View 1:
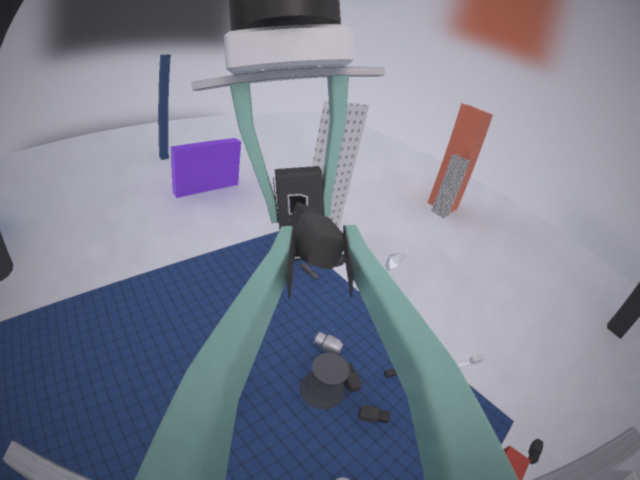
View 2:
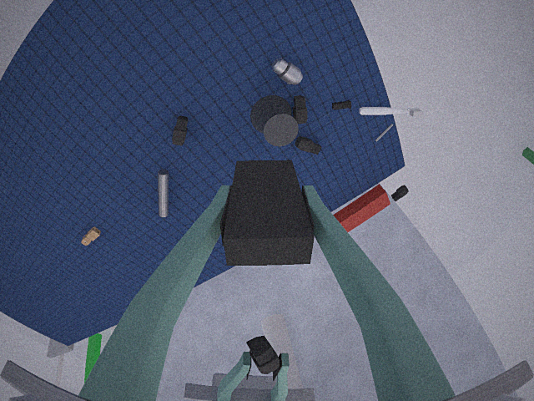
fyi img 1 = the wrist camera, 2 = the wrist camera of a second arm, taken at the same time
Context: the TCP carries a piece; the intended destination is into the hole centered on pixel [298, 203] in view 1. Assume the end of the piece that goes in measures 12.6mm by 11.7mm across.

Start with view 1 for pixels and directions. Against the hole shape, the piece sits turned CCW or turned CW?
CW
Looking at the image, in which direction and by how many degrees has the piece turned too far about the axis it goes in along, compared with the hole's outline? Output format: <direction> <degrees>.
clockwise 27.0
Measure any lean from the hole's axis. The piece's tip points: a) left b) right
a
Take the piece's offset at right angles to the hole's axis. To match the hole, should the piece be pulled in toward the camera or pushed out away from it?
Pushed out
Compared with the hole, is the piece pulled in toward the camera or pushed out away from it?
Pulled in
